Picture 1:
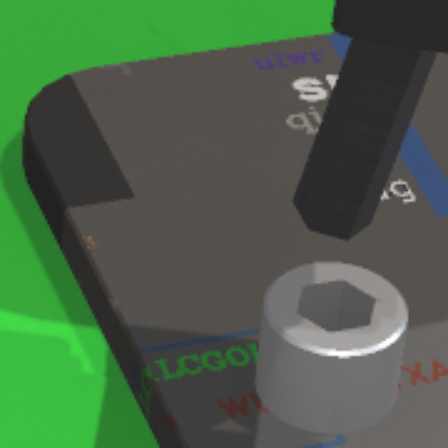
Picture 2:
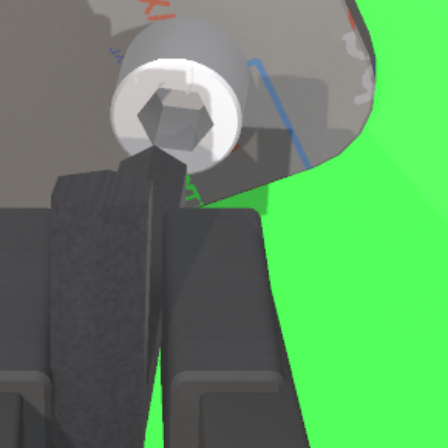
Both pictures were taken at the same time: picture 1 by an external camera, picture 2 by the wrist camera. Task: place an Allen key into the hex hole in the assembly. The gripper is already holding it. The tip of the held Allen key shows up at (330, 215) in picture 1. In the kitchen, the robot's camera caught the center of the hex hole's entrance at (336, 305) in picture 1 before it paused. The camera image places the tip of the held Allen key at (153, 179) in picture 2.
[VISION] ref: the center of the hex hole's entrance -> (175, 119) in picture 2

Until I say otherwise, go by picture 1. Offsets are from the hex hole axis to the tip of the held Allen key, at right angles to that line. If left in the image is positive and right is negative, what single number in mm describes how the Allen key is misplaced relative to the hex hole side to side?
+2 mm

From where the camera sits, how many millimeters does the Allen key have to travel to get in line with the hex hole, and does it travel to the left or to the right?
2 mm, to the right

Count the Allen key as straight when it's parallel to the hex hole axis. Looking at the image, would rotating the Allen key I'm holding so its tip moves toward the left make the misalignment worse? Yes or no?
Yes

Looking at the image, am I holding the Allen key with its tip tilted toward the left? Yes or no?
Yes

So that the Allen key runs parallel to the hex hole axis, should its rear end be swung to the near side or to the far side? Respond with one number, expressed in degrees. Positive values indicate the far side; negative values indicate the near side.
2.2

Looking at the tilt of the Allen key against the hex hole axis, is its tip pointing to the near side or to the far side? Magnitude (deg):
far side, 2.2°
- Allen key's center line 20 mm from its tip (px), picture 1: (390, 55)
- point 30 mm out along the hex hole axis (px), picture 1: (367, 50)
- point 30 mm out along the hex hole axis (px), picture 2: (140, 278)
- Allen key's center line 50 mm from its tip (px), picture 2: (101, 407)
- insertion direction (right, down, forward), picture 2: [0.14, -0.56, 0.82]
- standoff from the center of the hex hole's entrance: 10 mm
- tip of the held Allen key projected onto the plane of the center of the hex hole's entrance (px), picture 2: (164, 132)
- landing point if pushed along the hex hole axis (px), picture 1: (320, 296)
